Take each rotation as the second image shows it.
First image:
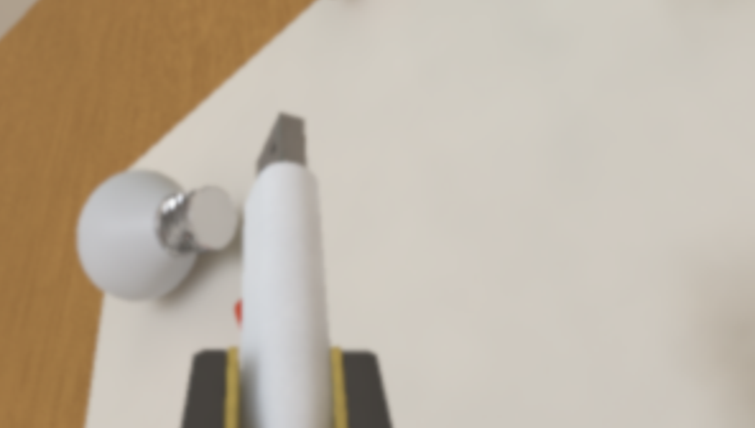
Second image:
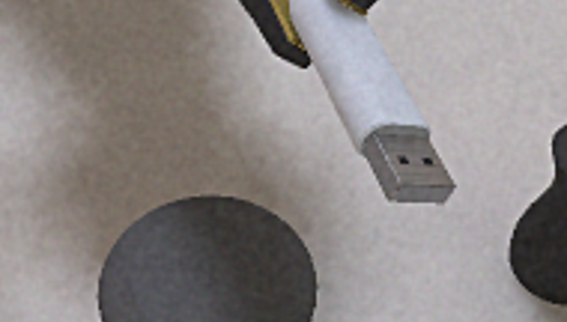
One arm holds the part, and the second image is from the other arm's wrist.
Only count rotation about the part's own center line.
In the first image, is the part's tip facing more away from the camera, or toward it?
away
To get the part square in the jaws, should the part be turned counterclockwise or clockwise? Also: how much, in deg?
clockwise, 20.8°
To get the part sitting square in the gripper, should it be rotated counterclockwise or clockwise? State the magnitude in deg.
clockwise, 20.8°
